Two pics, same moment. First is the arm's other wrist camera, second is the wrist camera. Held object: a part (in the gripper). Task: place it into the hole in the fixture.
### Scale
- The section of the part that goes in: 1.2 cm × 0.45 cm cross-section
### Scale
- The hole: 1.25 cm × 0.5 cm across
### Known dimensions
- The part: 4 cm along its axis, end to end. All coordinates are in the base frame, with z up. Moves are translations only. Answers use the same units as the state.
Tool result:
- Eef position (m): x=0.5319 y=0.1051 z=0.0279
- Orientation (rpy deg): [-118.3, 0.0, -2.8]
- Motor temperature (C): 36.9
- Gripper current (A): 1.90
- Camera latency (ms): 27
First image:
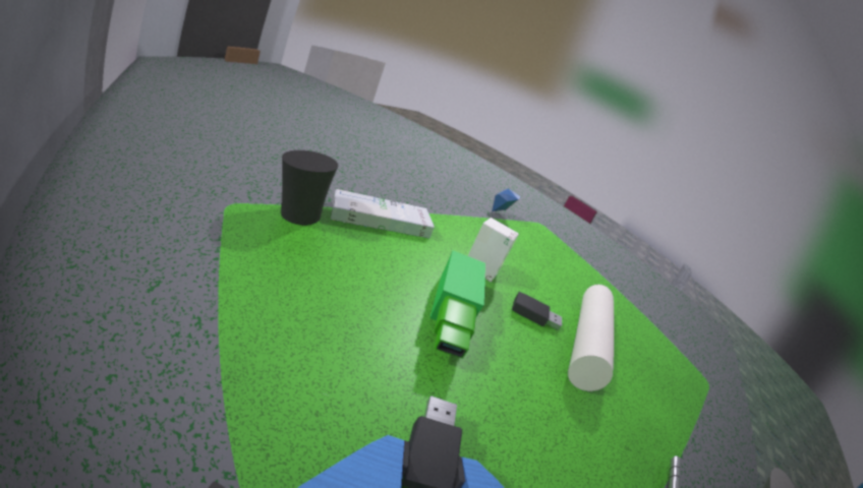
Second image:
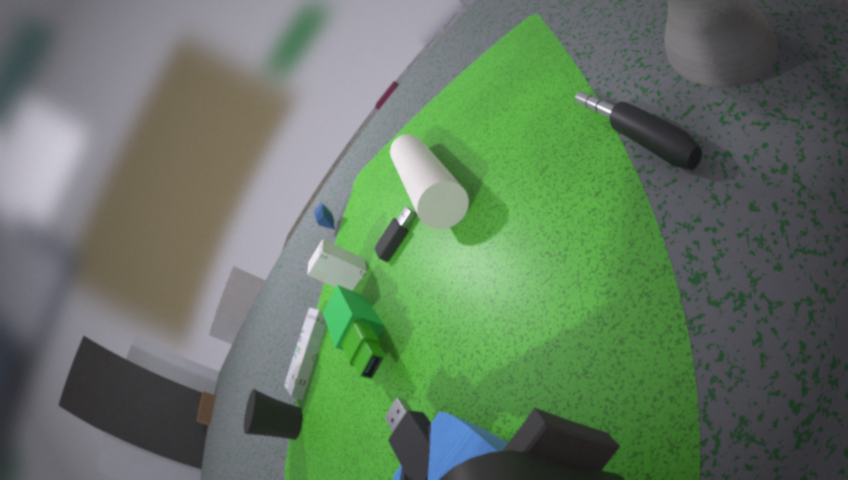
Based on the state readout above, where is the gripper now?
x=0.5319 y=0.1051 z=0.0279
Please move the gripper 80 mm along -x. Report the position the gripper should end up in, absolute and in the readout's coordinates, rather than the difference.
x=0.4519 y=0.1051 z=0.0279
